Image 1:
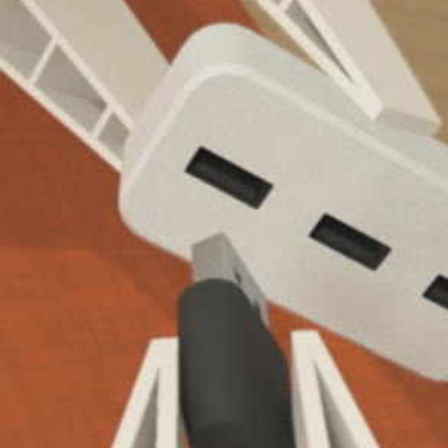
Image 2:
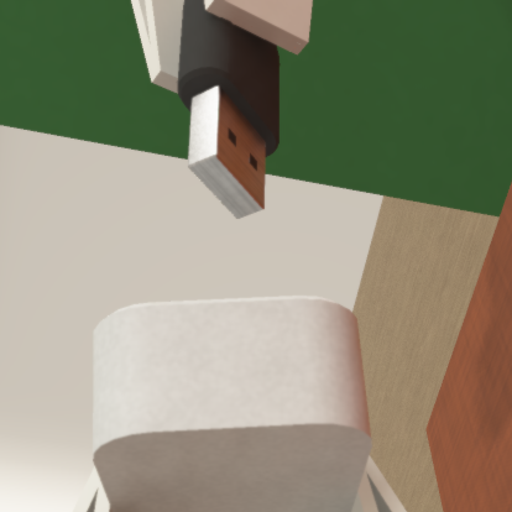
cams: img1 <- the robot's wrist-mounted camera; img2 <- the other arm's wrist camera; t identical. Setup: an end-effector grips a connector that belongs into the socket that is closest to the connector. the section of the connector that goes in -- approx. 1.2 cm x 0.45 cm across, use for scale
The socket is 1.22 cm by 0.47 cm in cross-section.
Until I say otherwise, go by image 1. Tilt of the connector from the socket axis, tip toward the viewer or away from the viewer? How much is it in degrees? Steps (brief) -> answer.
If it were straight, the connector would be seen about 32° from end-on
It's seen about 37° from end-on
Its tail end leans 37 - 32 = 5° away from the viewer, so its tip points toward the viewer
So: toward, 5 degrees

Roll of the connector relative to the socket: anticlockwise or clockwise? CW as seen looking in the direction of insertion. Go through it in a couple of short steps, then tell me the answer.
Across its tip, its midline runs from (213, 278) to (245, 264)
Matched to the socket, that would run from (220, 283) to (238, 258)
So it's rolled about 32° clockwise
So: clockwise

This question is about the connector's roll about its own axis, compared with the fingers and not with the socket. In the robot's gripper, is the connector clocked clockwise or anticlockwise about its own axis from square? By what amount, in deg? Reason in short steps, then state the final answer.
Across its tip, its midline runs from (213, 278) to (245, 264)
Square in the fingers, that would run from (211, 272) to (247, 270)
So it's rolled about 25° anticlockwise
So: anticlockwise, 25 degrees

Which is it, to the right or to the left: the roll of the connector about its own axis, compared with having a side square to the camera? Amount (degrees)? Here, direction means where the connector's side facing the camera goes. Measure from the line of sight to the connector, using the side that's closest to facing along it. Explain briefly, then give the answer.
Across its tip, its midline runs from (213, 278) to (245, 264)
Square to the camera, that would run from (211, 272) to (247, 270)
So it's rolled about 24° to the left
So: left, 24 degrees

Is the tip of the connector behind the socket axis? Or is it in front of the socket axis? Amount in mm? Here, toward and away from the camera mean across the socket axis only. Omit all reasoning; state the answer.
behind, 1.0 mm

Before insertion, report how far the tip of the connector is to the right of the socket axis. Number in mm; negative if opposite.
-0.8

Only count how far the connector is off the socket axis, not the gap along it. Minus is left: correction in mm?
0.8 mm

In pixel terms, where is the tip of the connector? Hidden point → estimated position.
(229, 271)

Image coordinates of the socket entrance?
(229, 178)

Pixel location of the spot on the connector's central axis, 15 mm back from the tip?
(234, 349)

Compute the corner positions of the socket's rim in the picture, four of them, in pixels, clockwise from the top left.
(200, 144), (275, 185), (257, 210), (182, 171)

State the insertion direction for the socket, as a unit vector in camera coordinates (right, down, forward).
[-0.09, -0.56, 0.82]

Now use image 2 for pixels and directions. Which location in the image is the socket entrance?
(226, 347)

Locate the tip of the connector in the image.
(227, 189)

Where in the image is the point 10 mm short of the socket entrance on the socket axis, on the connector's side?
(222, 276)

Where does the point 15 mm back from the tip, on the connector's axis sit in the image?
(230, 103)

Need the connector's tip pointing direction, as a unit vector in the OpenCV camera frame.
[-0.01, 0.90, -0.44]

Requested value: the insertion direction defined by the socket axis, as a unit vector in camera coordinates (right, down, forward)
[0.07, 0.92, -0.38]

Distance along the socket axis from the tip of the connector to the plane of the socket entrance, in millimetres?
23.2 mm

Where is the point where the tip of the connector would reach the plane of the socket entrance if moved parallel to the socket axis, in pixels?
(237, 346)

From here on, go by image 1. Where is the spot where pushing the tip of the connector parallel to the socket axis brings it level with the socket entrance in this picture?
(224, 185)
